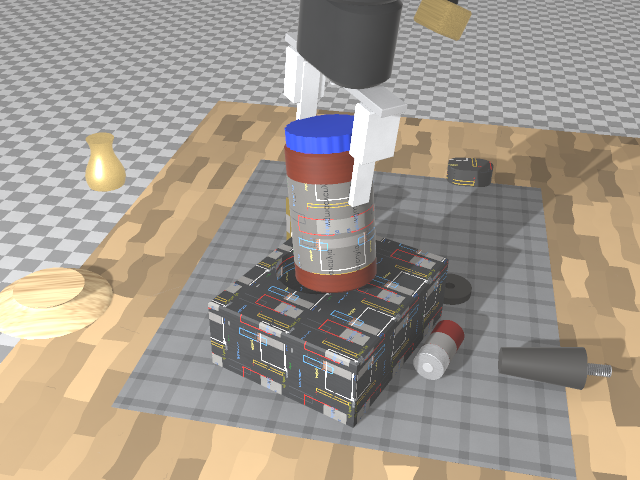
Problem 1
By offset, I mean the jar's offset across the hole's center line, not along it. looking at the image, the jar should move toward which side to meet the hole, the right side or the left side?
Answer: the left side

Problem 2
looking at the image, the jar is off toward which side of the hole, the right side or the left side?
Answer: the right side

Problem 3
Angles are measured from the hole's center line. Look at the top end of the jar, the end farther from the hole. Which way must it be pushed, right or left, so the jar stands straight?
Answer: Right

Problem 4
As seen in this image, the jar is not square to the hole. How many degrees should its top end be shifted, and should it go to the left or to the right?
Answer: 5 degrees, to the right

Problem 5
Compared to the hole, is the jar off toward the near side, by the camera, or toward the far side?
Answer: Toward the near side, 22 mm.

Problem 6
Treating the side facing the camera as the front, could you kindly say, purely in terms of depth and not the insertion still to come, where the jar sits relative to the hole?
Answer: In front of it

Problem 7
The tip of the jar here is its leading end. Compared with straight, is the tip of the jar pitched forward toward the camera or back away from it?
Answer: The tip is pitched forward toward the camera.

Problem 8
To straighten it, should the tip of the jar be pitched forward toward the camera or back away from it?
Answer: The tip should be pitched back away from the camera.

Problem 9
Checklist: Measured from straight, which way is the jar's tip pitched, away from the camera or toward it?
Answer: The tip is pitched 8° toward the camera.
